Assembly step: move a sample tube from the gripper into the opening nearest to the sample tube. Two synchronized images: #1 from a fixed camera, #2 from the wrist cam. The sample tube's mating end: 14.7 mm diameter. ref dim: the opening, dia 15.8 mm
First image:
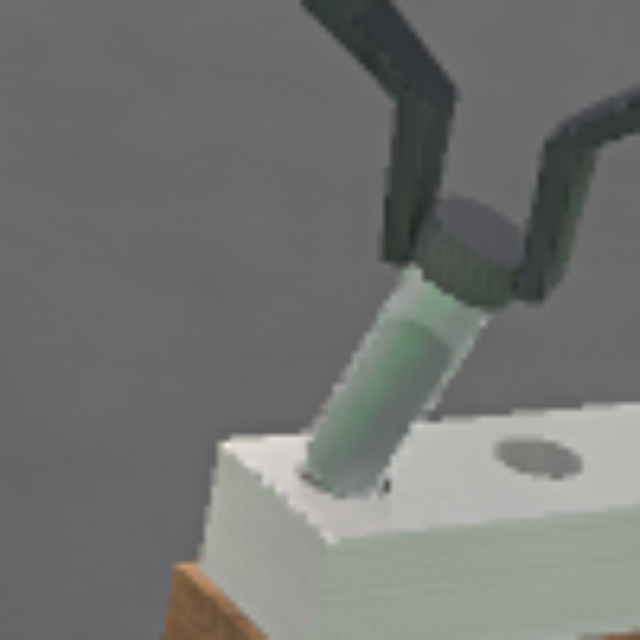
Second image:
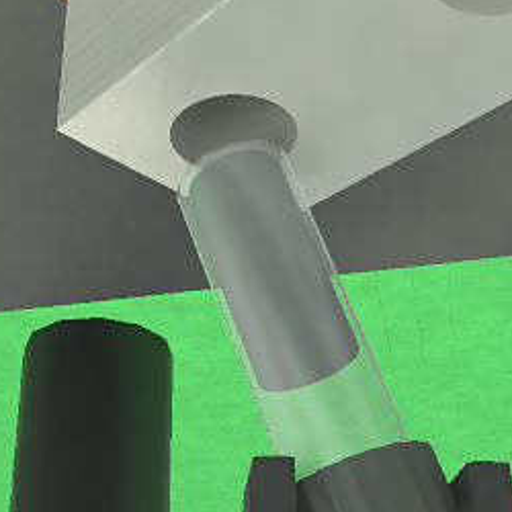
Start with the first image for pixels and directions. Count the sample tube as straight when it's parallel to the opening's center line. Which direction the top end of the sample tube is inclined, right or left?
It is inclined to the right.
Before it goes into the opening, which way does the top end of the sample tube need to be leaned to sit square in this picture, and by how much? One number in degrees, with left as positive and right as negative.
18.7°
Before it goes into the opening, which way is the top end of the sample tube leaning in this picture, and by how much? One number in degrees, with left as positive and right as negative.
-18.7°
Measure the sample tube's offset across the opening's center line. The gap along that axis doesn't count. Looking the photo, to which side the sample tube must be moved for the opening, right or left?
Right
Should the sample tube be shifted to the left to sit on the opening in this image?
No
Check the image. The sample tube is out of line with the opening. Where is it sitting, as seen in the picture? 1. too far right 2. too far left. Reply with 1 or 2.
2
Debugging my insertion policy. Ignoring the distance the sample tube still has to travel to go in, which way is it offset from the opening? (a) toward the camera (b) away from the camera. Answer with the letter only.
a
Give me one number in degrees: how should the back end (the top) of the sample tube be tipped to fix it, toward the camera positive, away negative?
-5.7°
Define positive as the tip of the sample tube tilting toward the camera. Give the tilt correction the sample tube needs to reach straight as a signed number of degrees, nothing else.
5.7
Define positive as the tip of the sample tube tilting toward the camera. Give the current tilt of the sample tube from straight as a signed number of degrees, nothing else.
-5.7
